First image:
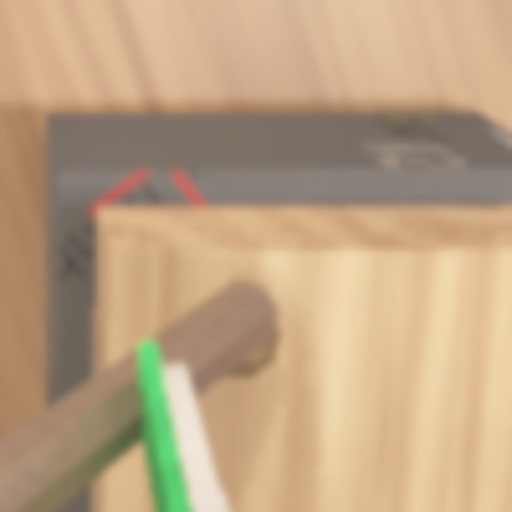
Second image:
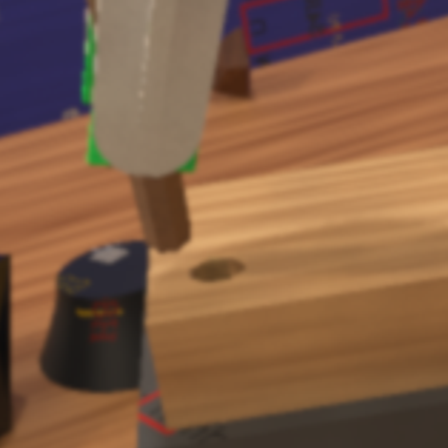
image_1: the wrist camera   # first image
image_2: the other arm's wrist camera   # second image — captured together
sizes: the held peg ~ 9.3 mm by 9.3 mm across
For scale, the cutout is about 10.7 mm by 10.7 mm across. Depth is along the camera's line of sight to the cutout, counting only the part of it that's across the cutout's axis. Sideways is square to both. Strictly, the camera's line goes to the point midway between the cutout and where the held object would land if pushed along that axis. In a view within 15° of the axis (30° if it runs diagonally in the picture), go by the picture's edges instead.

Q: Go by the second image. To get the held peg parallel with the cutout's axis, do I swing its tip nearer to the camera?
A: Yes

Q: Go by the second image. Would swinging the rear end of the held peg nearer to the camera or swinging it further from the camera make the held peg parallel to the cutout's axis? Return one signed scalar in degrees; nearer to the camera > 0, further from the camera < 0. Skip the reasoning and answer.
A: -34

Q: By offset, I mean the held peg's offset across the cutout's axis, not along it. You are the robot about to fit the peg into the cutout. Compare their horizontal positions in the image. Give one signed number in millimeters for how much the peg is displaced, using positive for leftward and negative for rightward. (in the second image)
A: +8.4 mm

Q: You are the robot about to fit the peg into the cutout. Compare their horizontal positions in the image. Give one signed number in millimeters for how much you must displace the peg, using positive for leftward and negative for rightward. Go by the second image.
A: -8.4 mm
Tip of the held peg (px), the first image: (246, 313)
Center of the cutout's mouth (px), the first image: (241, 344)
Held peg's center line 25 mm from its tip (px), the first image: (162, 375)
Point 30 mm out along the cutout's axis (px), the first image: (280, 427)
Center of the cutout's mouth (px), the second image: (217, 269)
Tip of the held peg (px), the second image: (168, 233)
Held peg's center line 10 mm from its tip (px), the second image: (162, 205)
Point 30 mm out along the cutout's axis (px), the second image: (192, 132)
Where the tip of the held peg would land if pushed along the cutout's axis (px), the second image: (177, 278)
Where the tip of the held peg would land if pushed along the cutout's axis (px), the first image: (234, 290)
